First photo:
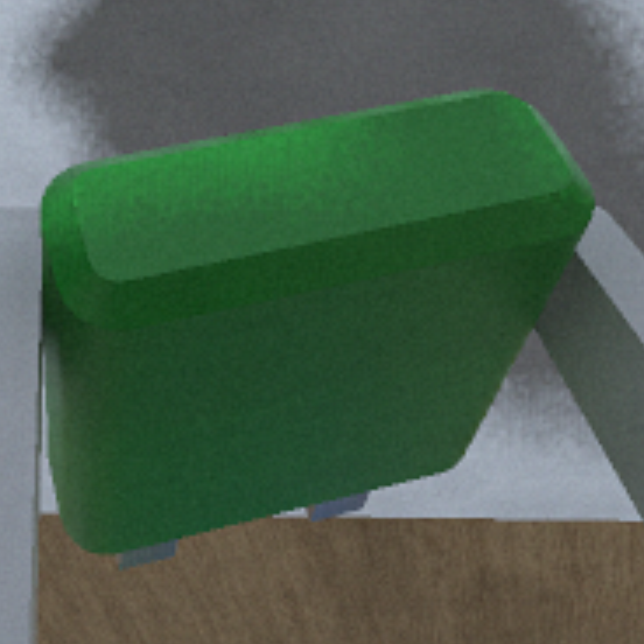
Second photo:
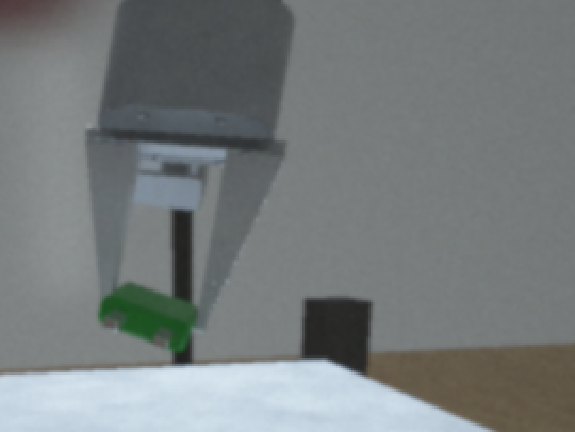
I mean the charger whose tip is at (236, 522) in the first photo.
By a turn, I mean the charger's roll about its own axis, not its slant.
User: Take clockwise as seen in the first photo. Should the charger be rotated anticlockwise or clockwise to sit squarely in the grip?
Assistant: Clockwise
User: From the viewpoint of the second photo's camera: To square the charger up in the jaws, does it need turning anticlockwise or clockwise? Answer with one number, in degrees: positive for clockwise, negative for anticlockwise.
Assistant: -13
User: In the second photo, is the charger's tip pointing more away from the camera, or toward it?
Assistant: Toward
